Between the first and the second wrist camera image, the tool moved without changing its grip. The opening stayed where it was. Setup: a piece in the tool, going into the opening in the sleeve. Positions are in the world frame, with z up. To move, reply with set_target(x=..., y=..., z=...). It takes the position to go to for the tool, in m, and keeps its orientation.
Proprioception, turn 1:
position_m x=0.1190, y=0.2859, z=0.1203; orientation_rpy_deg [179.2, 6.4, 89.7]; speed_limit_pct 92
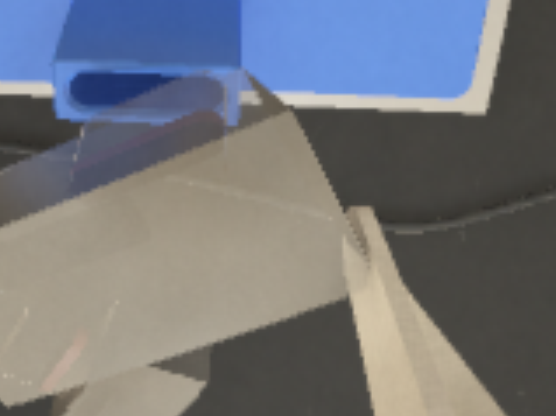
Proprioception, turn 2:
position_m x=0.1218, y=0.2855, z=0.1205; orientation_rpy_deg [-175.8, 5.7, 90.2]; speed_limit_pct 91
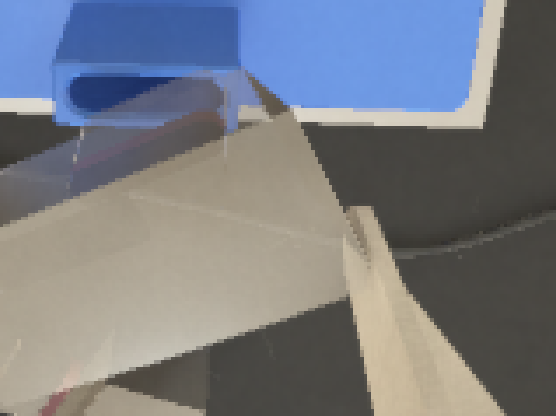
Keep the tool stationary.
set_target(x=0.1218, y=0.2855, z=0.1205)
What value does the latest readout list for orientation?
[-175.8, 5.7, 90.2]
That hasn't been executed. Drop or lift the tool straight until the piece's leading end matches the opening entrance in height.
set_target(x=0.1218, y=0.2855, z=0.1147)
